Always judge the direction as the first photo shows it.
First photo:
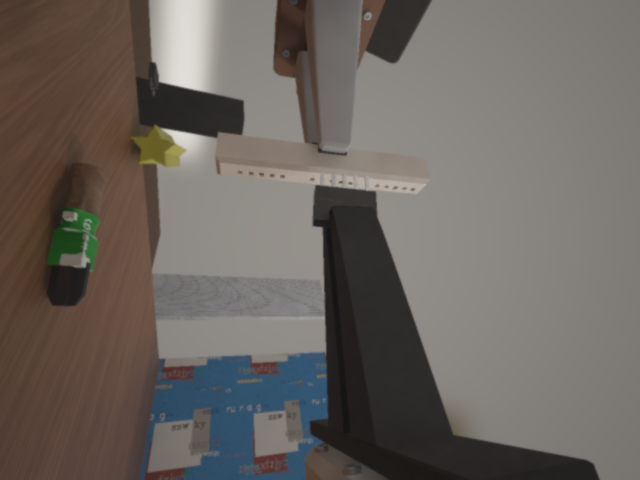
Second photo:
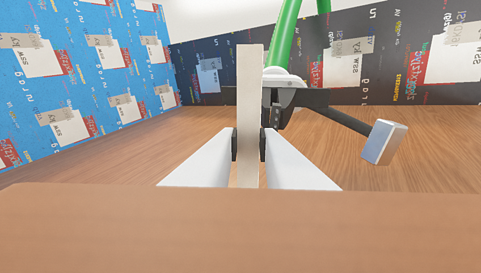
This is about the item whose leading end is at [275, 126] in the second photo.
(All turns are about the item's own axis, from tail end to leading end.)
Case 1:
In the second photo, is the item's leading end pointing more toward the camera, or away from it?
Toward
